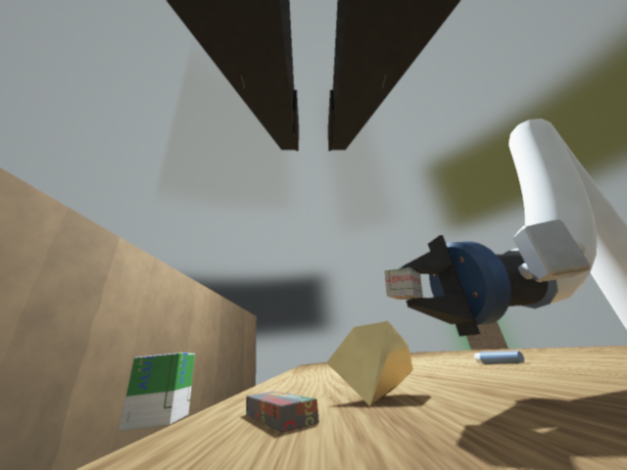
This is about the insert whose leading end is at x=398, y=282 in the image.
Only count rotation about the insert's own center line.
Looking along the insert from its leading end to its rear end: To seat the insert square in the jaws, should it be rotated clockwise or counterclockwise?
Counterclockwise
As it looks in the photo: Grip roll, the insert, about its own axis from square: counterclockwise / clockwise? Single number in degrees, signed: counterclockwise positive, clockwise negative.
-9
